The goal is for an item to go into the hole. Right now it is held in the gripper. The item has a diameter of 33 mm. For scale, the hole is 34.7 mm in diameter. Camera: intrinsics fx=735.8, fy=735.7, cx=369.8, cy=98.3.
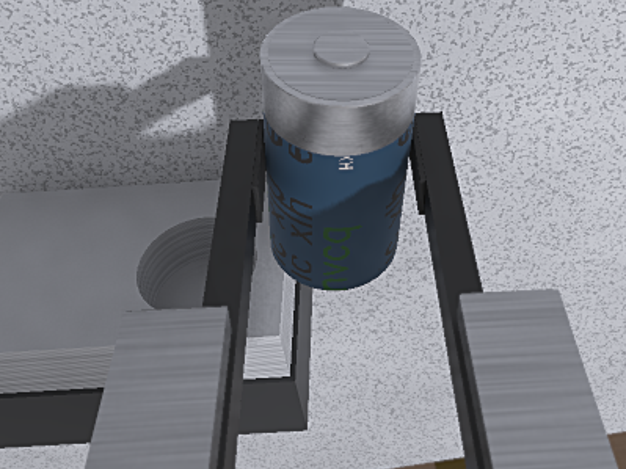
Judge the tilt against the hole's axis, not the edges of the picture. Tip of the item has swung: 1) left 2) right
1
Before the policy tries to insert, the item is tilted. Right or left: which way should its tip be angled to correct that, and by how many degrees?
Right, 6 degrees
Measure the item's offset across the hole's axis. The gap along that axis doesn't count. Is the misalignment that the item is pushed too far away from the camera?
No
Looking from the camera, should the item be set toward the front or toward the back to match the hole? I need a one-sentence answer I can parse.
It should be set toward the back.
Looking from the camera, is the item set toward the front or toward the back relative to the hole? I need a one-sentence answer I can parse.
It is set toward the front.
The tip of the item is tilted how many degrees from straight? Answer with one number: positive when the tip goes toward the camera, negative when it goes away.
-3°
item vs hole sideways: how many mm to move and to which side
37.4 mm, left
